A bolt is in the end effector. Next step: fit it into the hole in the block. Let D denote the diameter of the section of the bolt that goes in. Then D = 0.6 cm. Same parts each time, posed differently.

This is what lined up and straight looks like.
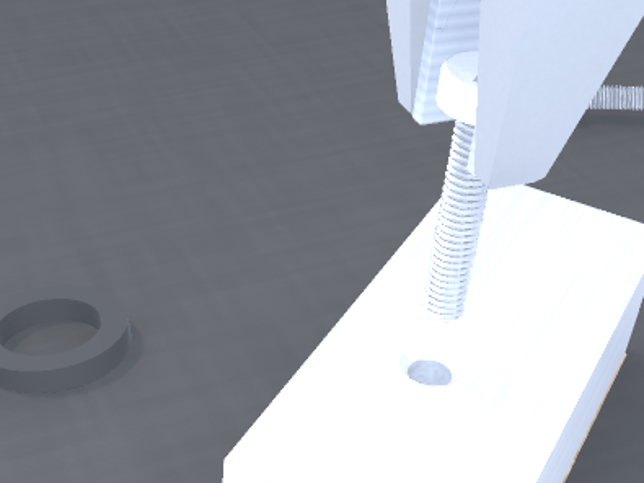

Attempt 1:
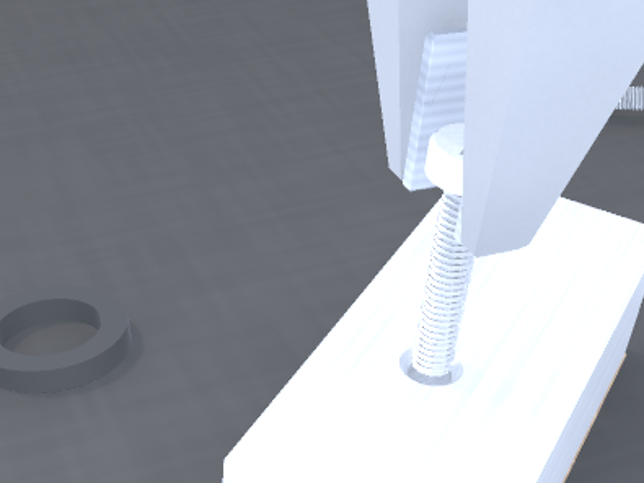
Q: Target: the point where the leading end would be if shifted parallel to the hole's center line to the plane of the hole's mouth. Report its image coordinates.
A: (431, 365)
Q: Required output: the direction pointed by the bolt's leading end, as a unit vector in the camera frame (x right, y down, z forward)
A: [-0.12, 0.72, 0.68]

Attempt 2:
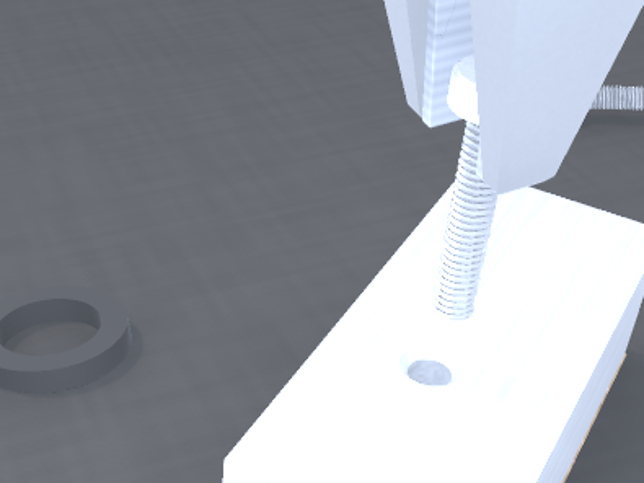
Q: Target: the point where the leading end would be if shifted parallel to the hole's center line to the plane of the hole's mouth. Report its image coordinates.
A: (441, 363)
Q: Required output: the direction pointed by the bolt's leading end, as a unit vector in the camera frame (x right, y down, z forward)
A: [-0.12, 0.72, 0.68]

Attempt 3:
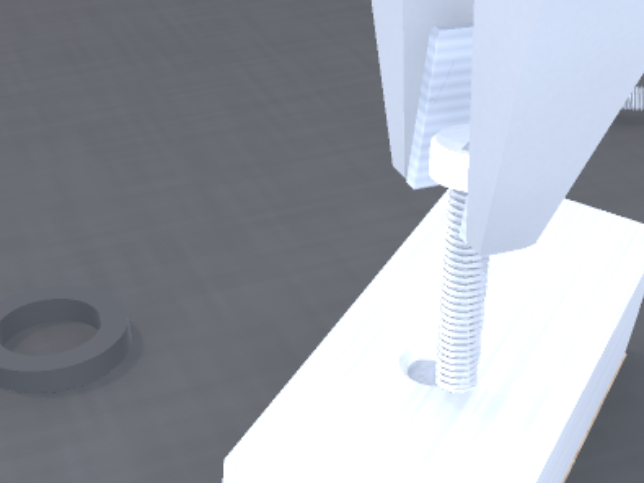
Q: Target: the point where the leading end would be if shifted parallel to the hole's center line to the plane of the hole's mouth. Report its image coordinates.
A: (453, 393)
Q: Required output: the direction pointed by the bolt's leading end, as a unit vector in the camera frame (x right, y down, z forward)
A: [-0.03, 0.80, 0.60]

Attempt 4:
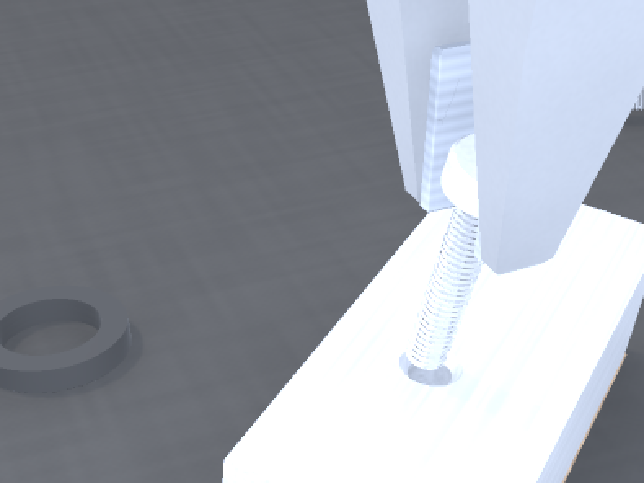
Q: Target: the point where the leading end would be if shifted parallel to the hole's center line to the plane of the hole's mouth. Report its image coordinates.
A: (423, 368)
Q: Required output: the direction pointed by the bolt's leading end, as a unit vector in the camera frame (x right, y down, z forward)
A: [-0.20, 0.59, 0.78]

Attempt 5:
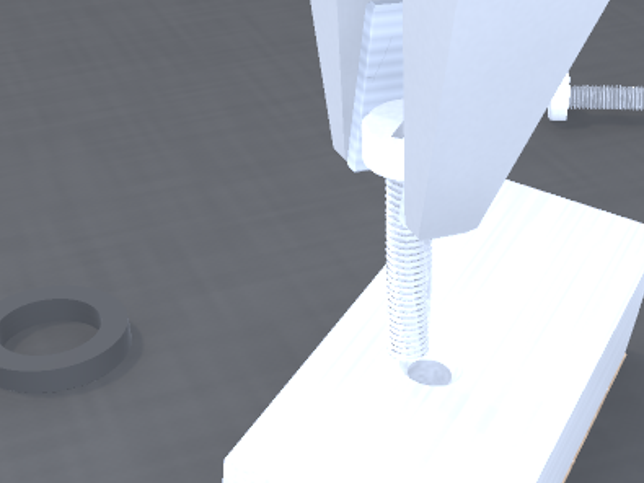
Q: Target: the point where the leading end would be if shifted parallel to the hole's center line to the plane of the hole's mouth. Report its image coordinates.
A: (402, 380)
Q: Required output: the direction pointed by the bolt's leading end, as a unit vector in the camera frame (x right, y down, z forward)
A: [0.02, 0.68, 0.73]
